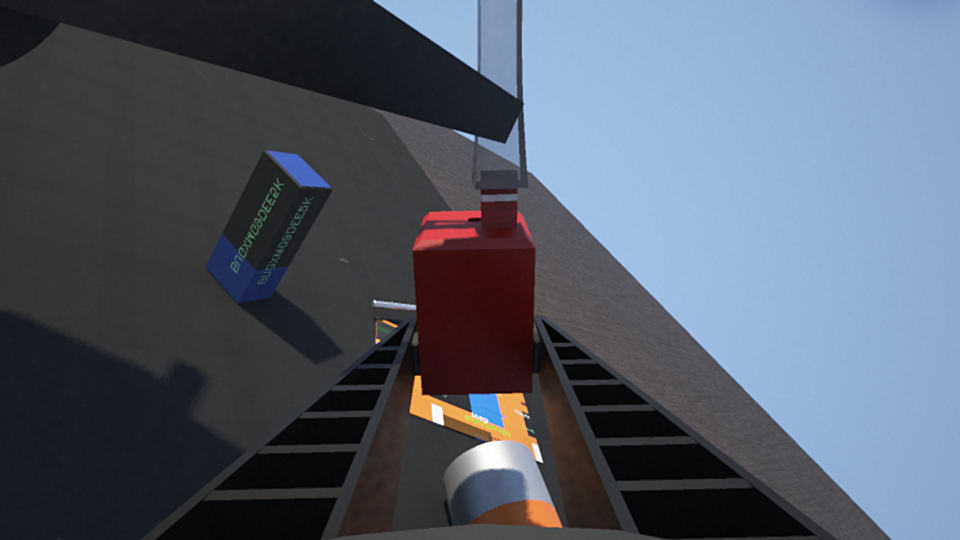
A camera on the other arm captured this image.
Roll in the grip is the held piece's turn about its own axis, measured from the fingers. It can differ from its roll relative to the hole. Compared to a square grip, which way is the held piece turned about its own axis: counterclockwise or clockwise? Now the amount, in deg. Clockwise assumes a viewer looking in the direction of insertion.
0°

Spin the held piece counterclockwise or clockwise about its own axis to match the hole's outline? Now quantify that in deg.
5° clockwise

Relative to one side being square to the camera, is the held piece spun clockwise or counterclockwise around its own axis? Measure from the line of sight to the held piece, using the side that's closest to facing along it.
counterclockwise

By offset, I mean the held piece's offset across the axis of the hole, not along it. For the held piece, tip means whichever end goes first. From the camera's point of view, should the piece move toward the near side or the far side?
Toward the far side.

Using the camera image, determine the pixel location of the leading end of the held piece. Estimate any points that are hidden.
(498, 226)

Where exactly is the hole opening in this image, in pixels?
(486, 219)

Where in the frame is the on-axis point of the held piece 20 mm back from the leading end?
(499, 137)

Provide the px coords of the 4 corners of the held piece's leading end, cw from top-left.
(481, 225), (514, 224), (516, 227), (483, 228)

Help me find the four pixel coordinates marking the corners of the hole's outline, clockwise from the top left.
(468, 217), (505, 217), (506, 221), (468, 221)

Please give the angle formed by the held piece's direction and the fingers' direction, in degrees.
65

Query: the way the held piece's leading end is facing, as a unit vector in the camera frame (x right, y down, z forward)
[0.01, 0.94, 0.35]

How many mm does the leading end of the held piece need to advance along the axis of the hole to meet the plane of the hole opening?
0.2 mm

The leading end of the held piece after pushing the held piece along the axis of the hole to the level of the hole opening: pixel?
(498, 227)

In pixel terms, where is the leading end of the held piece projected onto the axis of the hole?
(486, 218)

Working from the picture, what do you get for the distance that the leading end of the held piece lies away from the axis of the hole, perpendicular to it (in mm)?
8.1
